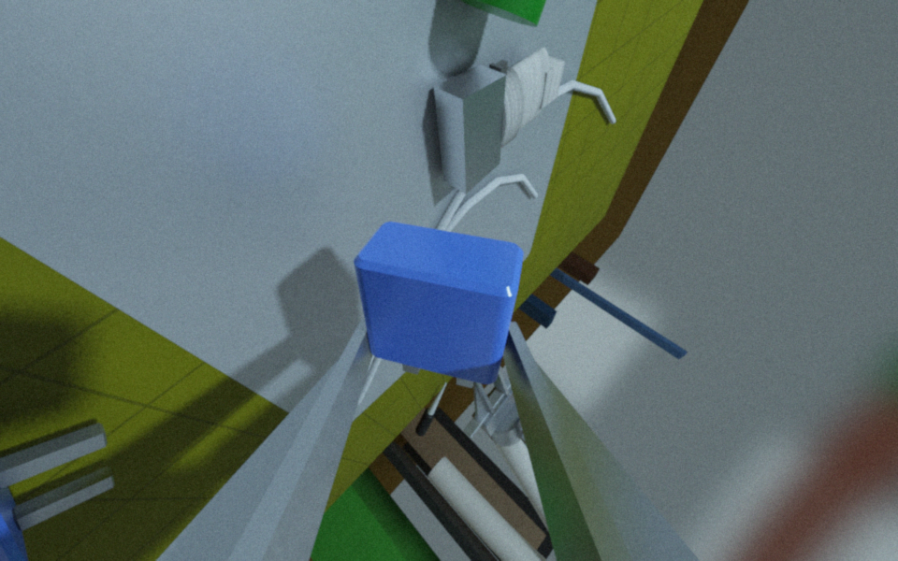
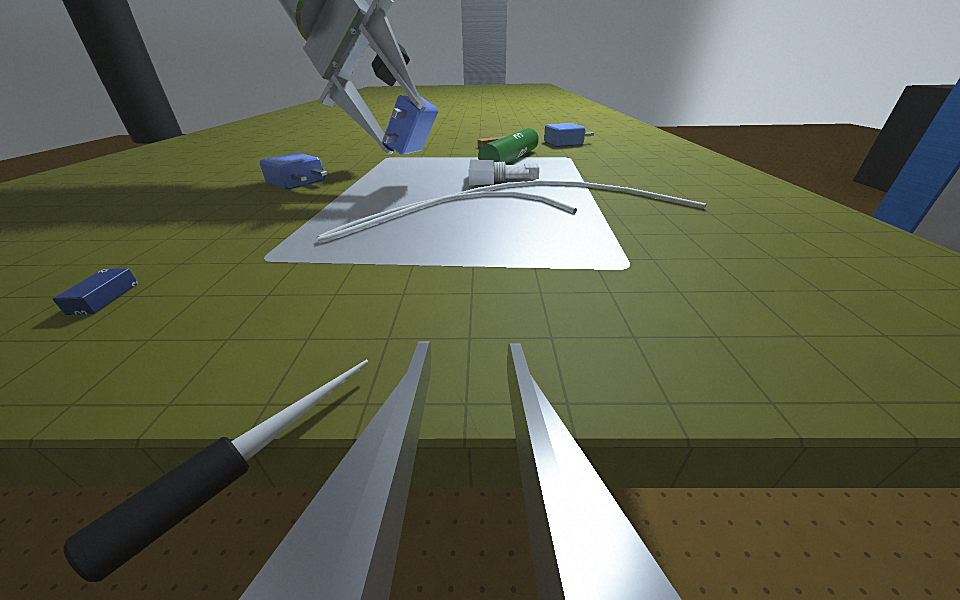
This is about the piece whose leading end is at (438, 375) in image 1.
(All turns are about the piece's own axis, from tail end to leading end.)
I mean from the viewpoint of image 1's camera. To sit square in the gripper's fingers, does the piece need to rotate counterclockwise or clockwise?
counterclockwise
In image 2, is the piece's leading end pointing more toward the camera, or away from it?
toward
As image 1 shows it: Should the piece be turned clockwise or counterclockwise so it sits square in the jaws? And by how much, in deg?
15° counterclockwise
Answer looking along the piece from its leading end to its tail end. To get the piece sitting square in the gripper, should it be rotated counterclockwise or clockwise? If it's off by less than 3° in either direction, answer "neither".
clockwise
